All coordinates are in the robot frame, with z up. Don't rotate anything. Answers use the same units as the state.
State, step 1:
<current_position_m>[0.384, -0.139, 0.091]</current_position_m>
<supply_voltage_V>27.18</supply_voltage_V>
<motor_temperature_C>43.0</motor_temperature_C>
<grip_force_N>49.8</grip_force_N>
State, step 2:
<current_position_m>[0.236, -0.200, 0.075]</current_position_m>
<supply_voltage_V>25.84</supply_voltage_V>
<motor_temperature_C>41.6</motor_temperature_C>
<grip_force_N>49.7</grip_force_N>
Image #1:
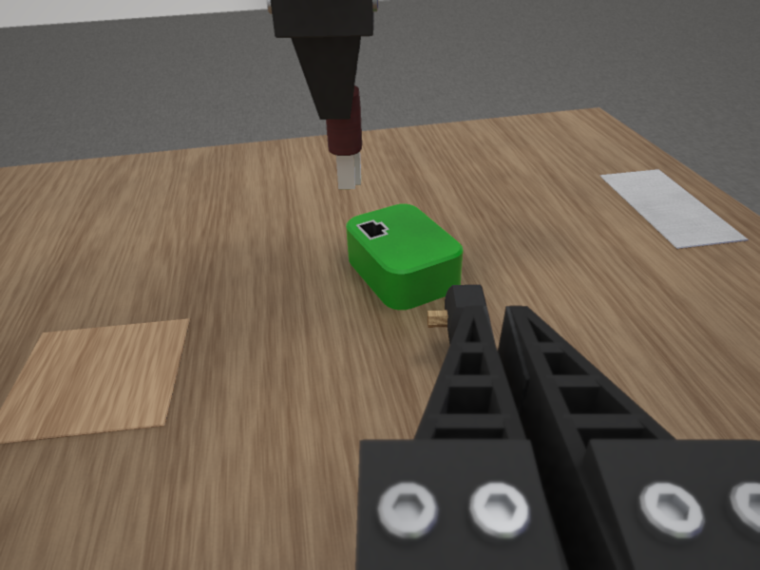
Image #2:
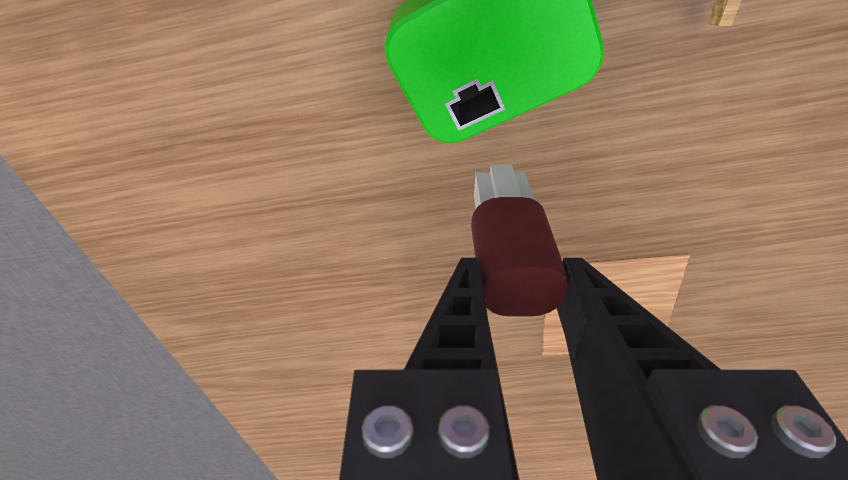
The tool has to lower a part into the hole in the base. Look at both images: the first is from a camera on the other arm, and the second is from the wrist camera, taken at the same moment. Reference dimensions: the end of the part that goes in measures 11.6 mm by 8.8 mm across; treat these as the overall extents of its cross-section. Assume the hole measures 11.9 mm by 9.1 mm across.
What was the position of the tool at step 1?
[0.384, -0.139, 0.091]
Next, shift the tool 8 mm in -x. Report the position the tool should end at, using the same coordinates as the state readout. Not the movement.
[0.228, -0.200, 0.075]
